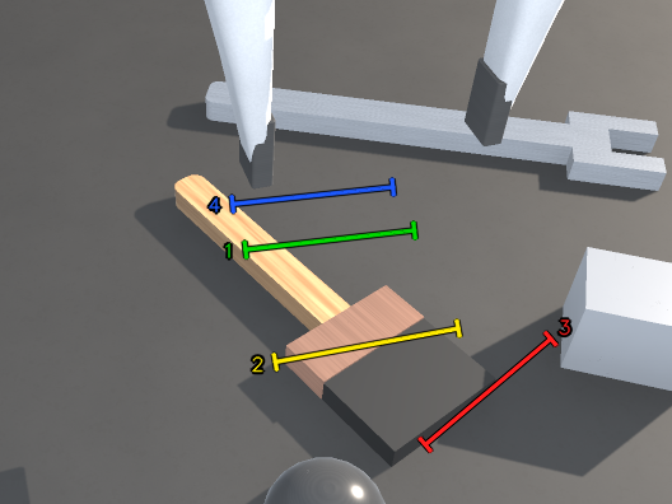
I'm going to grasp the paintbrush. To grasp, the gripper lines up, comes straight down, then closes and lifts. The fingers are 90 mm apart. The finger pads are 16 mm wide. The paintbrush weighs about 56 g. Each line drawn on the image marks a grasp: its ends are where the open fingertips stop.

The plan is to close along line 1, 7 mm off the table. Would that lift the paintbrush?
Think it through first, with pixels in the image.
Open fingertips: [245, 249] and [414, 230]
Way in: a finger hits the paintbrush at [241, 231].
Answer: No.
